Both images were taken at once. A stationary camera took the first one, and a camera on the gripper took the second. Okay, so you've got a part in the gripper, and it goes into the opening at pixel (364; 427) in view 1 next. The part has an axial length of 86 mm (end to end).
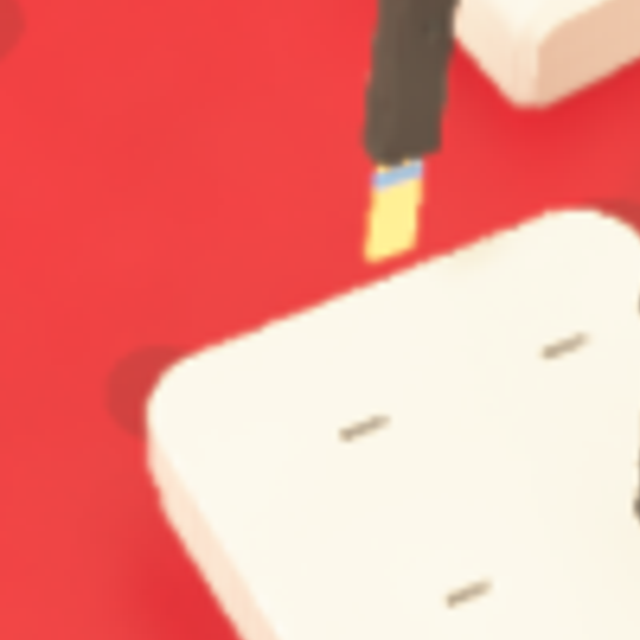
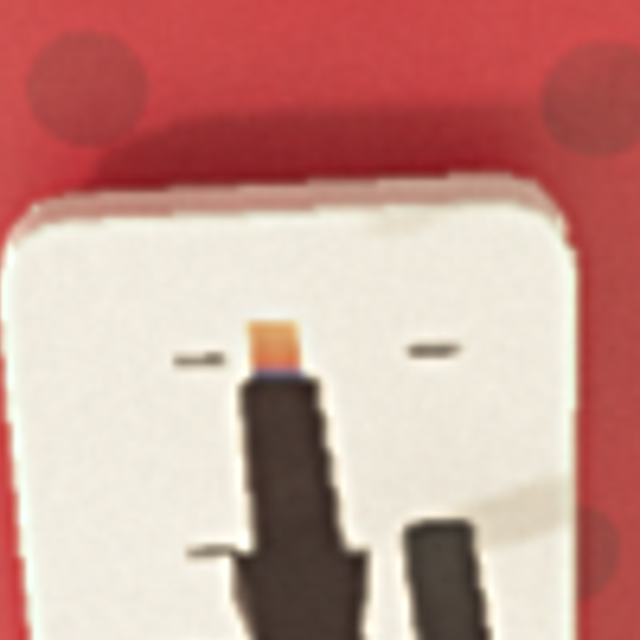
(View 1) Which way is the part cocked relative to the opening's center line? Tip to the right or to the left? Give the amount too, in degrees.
1.5° left
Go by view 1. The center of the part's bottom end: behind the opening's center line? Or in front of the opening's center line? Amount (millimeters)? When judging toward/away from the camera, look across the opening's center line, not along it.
9.4 mm behind
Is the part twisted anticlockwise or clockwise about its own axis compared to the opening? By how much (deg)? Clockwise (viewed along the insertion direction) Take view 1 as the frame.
Can't tell exactly from this view: somewhere between 26.0° clockwise and 4.0° anticlockwise. A closer look or another angle would help.
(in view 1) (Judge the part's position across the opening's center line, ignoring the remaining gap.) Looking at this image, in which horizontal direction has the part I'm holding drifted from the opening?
To the right.
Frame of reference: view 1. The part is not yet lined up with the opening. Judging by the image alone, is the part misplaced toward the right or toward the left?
Toward the right
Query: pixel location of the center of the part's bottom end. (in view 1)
(388, 249)
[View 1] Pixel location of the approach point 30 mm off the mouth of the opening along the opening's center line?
(381, 197)
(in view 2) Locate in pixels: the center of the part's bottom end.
(271, 325)
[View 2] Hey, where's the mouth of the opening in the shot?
(200, 361)
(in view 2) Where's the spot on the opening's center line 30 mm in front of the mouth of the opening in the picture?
(197, 534)
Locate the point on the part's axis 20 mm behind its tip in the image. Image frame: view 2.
(285, 439)
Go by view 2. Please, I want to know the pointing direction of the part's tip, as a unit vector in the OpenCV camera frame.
[-0.06, -0.46, 0.88]
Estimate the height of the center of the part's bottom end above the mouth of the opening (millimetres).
11.0
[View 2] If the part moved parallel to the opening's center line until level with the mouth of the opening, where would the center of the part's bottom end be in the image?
(269, 269)
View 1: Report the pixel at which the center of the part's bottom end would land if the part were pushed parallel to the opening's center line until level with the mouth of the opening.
(382, 332)
